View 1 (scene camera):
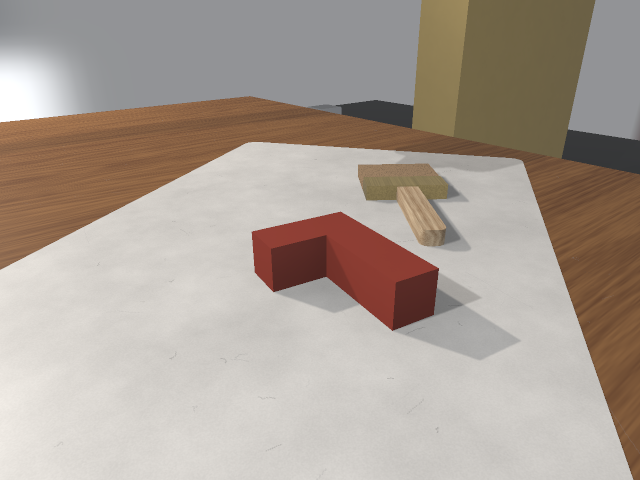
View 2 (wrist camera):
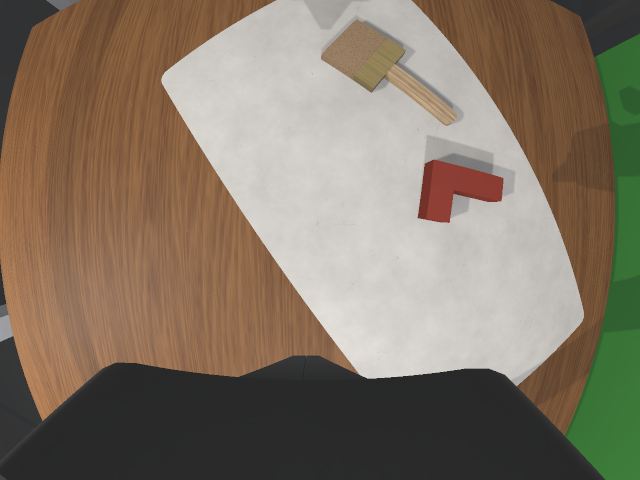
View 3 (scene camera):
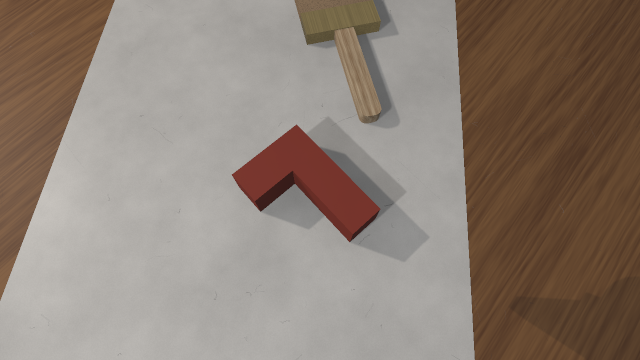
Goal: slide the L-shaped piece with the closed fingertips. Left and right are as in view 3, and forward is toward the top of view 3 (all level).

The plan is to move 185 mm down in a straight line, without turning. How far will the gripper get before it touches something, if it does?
All the way
